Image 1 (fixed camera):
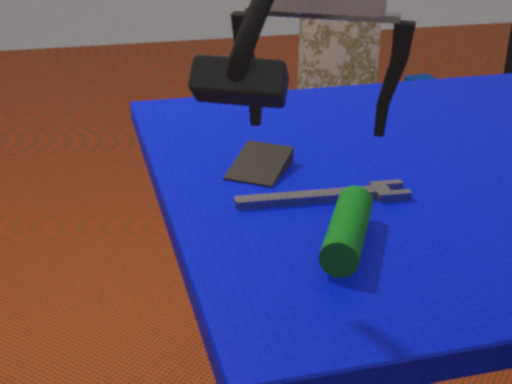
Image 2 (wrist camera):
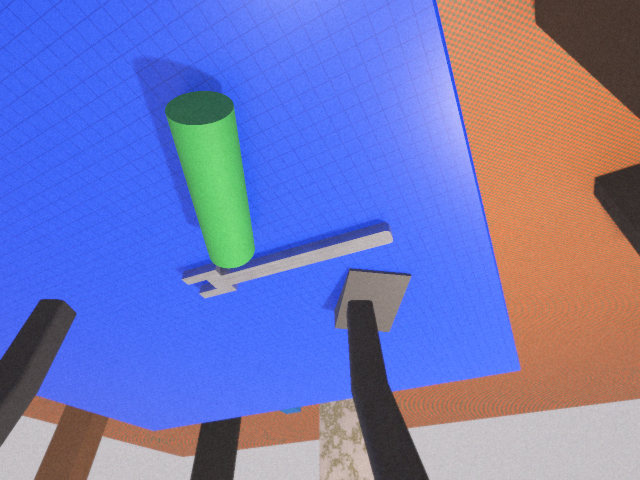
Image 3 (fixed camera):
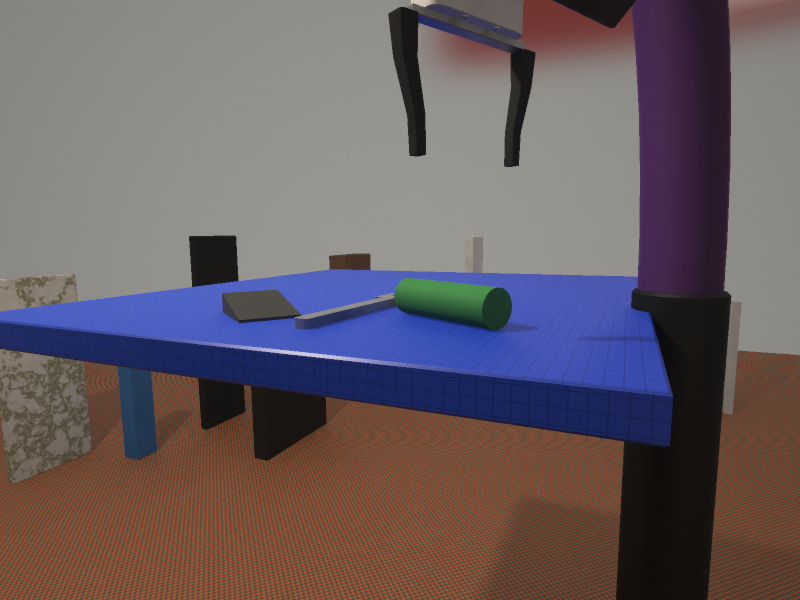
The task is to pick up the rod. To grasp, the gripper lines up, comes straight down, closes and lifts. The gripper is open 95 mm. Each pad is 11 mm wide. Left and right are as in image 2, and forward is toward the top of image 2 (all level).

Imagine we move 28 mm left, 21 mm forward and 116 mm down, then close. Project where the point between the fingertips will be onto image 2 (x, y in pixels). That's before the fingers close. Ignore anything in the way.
(190, 88)

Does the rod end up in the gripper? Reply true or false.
false

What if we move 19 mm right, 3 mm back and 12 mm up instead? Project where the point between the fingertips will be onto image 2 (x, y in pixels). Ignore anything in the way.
(261, 345)

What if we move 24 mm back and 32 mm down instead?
(235, 272)

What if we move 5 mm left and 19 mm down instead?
(206, 264)

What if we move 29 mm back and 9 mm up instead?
(222, 367)
